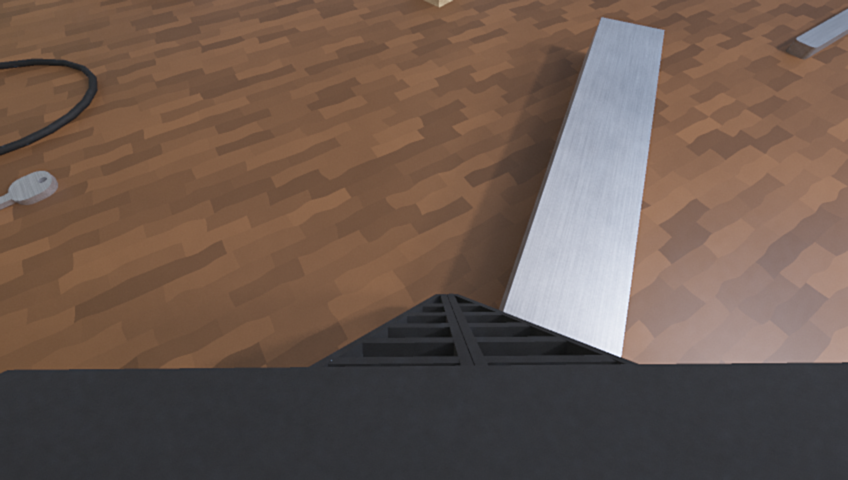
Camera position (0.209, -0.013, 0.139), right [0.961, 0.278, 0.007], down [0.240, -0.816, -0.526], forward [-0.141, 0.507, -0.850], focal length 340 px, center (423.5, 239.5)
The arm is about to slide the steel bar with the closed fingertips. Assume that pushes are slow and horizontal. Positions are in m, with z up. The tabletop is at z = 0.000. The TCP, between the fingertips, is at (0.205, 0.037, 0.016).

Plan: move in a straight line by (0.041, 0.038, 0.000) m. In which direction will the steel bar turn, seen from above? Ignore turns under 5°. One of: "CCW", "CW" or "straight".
CCW
